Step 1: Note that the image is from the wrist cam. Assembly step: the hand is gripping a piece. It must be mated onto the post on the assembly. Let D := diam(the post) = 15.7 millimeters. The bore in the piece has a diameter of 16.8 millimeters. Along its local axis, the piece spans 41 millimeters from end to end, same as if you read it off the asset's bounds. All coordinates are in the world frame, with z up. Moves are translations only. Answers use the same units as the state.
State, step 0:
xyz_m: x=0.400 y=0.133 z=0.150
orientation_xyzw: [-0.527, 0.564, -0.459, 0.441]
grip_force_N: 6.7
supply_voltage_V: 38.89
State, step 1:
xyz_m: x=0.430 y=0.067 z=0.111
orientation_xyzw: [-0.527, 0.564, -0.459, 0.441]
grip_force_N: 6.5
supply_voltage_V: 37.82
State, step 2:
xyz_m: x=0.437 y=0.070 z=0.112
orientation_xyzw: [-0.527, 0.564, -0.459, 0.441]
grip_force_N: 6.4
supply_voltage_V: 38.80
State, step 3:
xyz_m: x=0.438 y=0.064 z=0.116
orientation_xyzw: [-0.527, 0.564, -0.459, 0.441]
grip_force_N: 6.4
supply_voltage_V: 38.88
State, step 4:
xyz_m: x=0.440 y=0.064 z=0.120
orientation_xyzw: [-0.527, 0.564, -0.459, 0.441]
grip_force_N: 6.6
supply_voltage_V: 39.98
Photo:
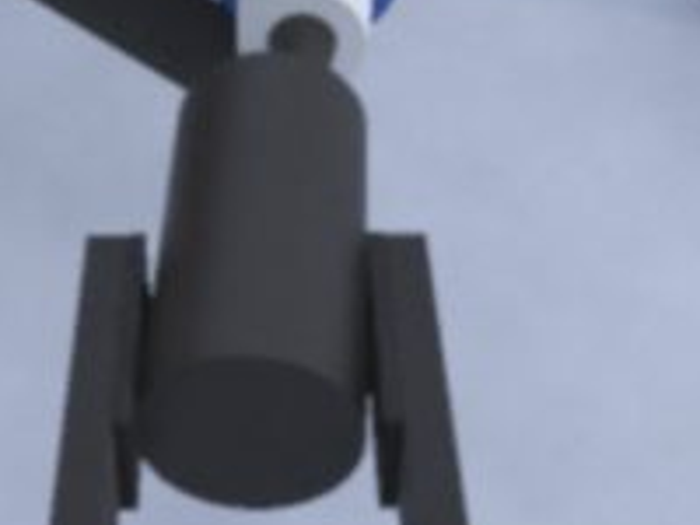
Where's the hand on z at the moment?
0.120
